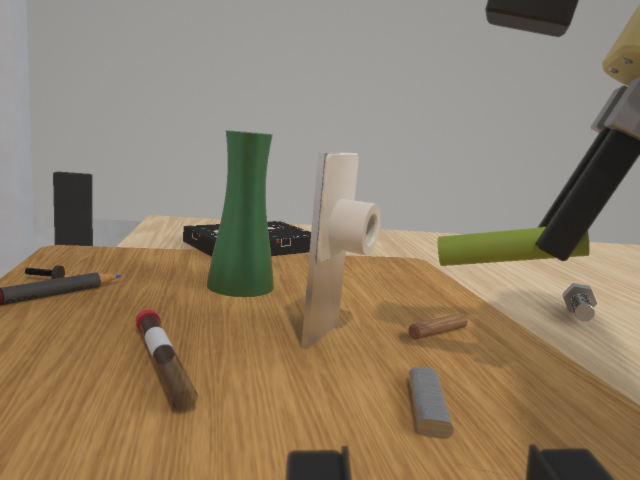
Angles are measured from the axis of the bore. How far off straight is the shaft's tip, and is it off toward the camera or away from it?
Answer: 3°, toward the camera

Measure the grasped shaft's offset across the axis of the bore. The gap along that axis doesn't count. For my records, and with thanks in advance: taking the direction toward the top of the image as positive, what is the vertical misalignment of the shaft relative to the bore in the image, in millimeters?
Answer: -6.1 mm

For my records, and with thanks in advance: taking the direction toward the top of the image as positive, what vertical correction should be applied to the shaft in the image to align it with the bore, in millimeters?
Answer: +6.1 mm

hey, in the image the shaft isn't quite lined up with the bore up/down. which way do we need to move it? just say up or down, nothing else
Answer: up

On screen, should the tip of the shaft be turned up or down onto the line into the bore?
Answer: up
